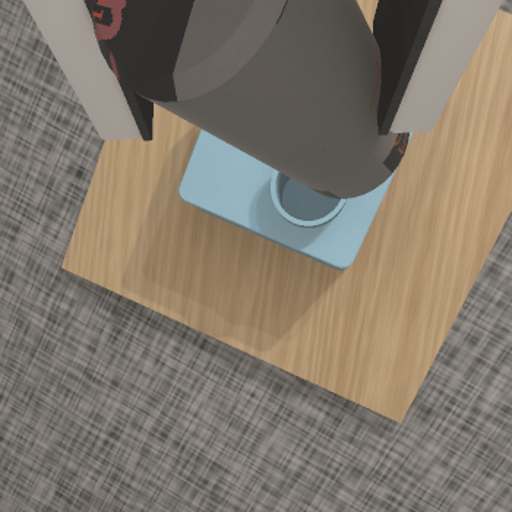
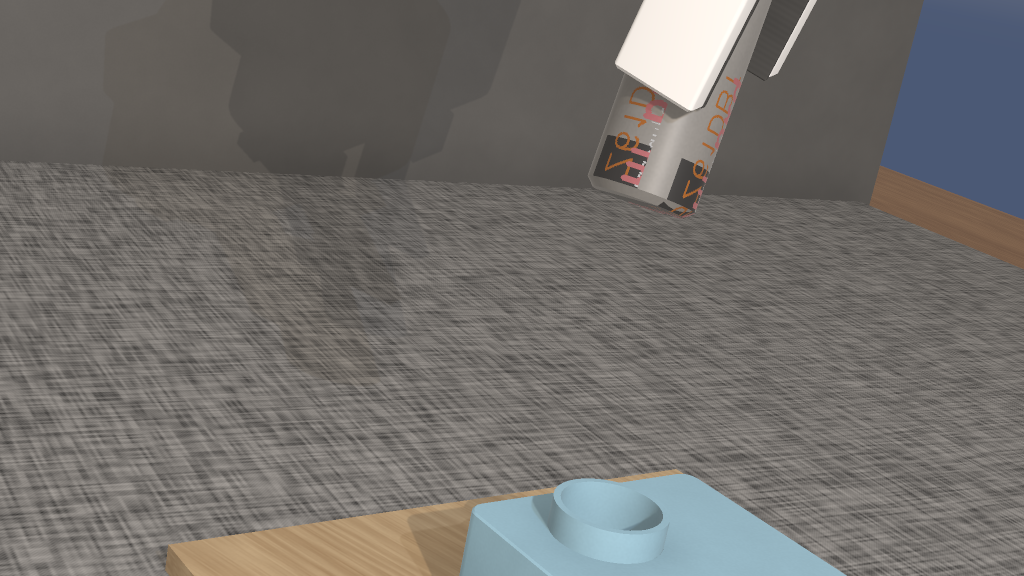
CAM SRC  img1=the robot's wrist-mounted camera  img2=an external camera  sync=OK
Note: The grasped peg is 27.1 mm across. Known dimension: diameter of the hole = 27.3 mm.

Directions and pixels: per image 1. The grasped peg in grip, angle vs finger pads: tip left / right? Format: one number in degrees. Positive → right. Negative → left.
25

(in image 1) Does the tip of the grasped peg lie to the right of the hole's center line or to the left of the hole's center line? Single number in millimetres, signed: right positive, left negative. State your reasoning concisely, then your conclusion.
Tip at [350, 139], hole at [309, 185]
Gap along the axis ≈ 82.5 mm
Pushed straight in, it lands at [340, 199]
Its miss has a component of 31.4 px right
Scale that way ≈ 2.55 px/mm
Offset = 31.4 / 2.55 = 12.3 mm
Answer: 12.3

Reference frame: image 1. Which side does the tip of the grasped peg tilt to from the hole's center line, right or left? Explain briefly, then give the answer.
Tip at [350, 139]
50 mm back along its center line: [255, 41]
If it were straight, that would be at [368, 29]
The difference has a component of 114.4 px left
At about 7.49 px/mm, that's 114.4 / 7.49 = 15.3 mm
Its rear end leans asin(15.3 / 50) = 18° that way, so its tip points right
Answer: Right

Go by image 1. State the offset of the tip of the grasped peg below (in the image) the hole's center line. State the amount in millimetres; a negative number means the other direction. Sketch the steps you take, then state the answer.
Tip at [350, 139], hole at [309, 185]
Gap along the axis ≈ 82.5 mm
Pushed straight in, it lands at [340, 199]
Its miss has a component of 14.8 px toward the bottom of the picture
Scale that way ≈ 2.61 px/mm
Offset = 14.8 / 2.61 = 5.7 mm
Answer: 5.7
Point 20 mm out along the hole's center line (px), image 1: [307, 174]
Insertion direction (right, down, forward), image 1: [0.16, -0.14, 0.98]
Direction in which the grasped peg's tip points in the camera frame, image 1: [0.45, -0.11, 0.89]
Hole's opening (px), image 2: [611, 505]
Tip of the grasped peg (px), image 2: [638, 202]
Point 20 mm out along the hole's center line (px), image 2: [627, 435]
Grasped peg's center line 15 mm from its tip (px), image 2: [659, 143]
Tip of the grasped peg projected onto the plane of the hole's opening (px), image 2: [571, 511]

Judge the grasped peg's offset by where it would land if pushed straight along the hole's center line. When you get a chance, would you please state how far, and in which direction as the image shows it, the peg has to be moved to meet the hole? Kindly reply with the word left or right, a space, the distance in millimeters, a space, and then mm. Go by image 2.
right 9.9 mm

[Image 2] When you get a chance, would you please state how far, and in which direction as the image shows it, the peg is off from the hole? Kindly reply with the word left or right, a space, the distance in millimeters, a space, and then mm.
left 9.9 mm
